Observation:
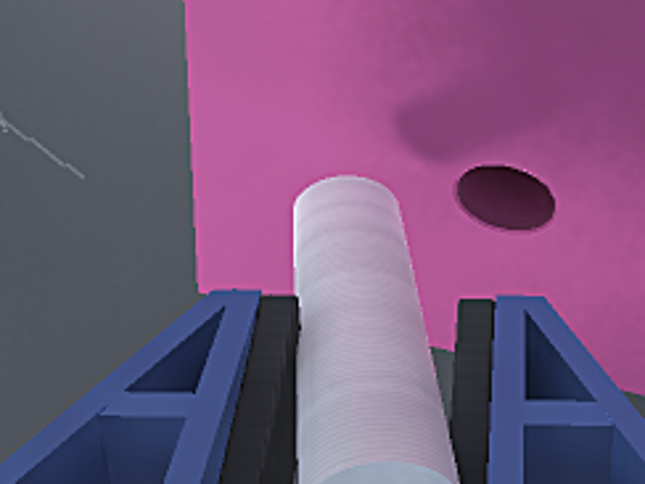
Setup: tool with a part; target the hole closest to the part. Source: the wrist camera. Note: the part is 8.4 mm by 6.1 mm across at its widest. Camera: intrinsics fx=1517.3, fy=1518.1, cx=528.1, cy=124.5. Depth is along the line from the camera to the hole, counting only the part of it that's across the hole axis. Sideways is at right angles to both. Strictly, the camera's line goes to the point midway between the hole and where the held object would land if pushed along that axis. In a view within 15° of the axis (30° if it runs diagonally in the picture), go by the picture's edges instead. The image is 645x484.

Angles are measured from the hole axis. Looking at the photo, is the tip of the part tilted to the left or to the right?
To the left.
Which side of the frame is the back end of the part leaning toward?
Right
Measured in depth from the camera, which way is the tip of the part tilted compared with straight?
Away from the camera
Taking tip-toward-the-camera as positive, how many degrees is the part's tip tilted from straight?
-23 degrees
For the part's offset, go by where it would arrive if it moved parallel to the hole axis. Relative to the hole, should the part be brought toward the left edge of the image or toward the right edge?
It should be brought toward the right edge.
